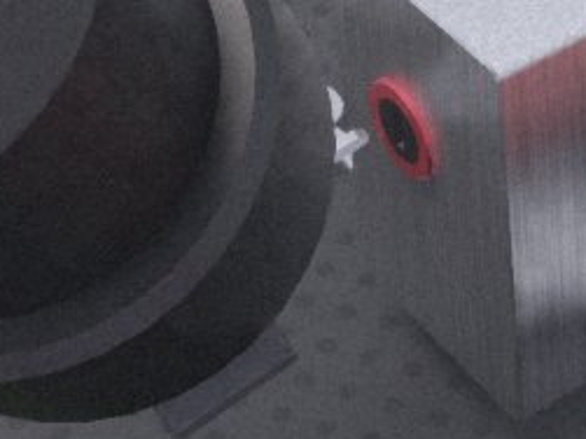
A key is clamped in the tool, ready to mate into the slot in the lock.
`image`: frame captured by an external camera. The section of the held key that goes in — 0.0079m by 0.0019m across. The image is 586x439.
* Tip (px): (365, 135)
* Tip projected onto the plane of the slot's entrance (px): (390, 123)
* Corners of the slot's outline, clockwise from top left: (393, 110), (400, 117), (404, 151), (396, 144)
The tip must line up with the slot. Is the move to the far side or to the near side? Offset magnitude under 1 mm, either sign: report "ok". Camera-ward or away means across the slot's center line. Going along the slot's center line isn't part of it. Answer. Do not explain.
Near side
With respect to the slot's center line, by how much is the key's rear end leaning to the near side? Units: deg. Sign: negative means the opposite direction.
0
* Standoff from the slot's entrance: 5.5 mm
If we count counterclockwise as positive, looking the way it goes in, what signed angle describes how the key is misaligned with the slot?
-25°
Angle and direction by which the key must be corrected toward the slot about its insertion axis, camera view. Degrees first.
25° counterclockwise
